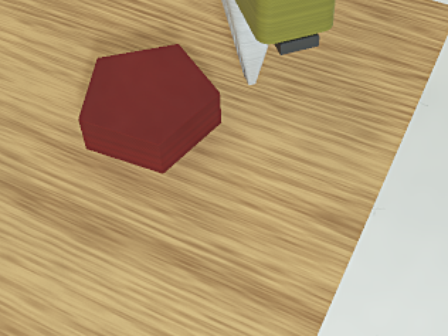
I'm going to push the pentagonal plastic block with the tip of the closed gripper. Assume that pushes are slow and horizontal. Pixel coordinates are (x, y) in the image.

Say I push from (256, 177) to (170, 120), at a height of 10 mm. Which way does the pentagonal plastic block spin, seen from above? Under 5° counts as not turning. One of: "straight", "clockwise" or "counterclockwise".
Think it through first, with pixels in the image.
In the image, it goes mostly left.
The center of mass is at (149, 105).
The push's line passes through the center of mass.
Pushing left, through the center of mass, slides it with almost no turn.
Answer: straight
